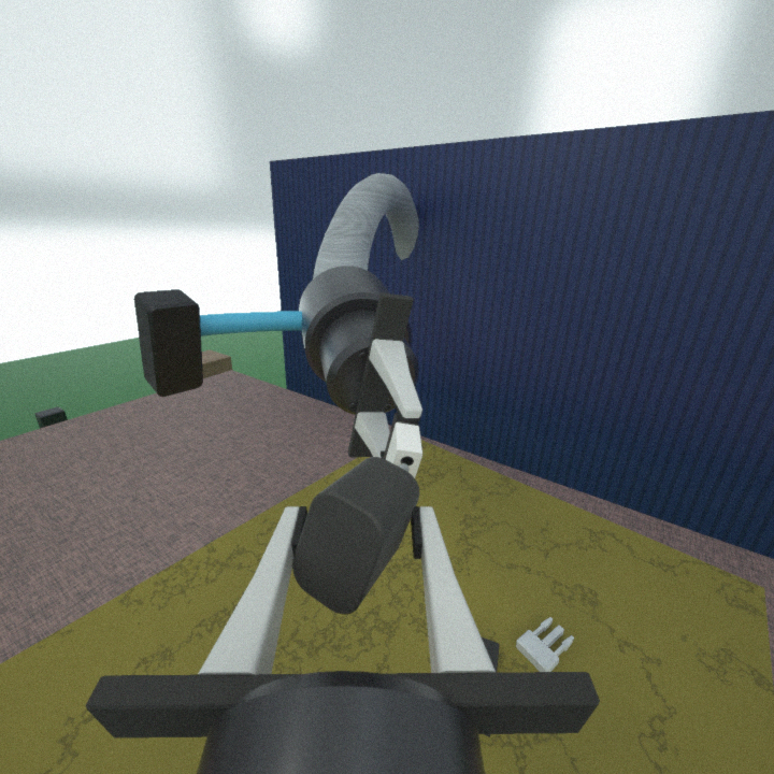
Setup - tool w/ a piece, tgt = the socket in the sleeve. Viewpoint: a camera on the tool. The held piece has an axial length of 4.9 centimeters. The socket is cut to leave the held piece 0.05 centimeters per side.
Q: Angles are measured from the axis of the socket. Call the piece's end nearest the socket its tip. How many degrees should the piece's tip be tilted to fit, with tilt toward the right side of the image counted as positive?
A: -23°

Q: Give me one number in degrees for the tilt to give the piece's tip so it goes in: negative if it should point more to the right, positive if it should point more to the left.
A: +23°

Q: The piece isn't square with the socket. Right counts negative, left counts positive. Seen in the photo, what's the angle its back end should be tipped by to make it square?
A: -23°

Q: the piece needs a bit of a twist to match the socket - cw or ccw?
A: ccw

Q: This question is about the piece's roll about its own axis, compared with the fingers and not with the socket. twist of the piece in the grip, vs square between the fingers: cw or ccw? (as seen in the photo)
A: cw

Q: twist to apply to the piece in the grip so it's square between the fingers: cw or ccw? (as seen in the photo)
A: ccw

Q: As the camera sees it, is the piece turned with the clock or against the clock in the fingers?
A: with

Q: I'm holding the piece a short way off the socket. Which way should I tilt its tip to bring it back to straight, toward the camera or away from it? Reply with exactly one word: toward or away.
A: toward

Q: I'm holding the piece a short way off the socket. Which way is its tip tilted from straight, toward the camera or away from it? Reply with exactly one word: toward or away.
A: away

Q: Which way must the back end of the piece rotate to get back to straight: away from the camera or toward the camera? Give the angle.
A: Away from the camera, 23°

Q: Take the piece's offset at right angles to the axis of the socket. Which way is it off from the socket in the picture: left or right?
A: Left

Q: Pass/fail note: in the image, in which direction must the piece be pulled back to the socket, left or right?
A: Right

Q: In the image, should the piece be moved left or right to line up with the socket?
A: Right
